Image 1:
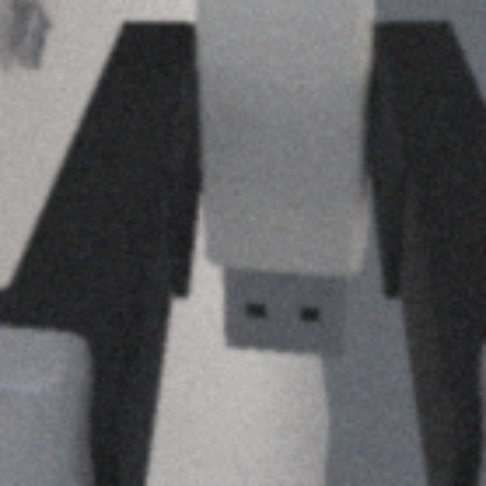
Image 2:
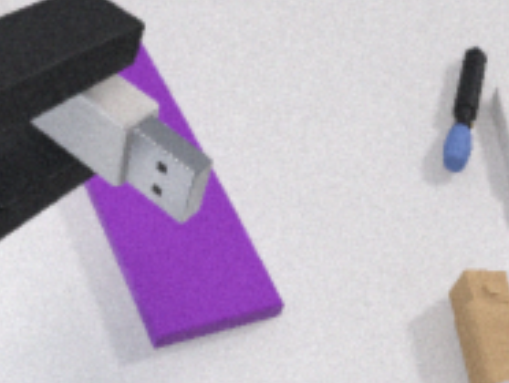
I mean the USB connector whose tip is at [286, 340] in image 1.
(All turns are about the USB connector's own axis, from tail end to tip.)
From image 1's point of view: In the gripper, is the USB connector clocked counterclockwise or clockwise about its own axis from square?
Clockwise
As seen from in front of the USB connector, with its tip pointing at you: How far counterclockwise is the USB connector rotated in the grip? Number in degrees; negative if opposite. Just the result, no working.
7
